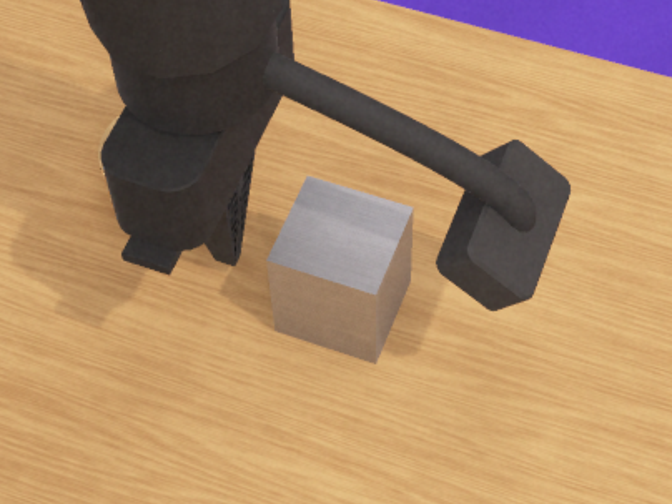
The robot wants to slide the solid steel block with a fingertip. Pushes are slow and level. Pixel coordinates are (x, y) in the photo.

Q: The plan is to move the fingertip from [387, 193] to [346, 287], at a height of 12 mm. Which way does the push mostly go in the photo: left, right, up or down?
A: down

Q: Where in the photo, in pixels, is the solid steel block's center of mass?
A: [342, 271]

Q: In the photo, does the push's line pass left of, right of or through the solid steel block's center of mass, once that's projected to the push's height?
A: Through it

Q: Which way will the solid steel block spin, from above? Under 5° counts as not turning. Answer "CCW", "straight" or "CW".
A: straight
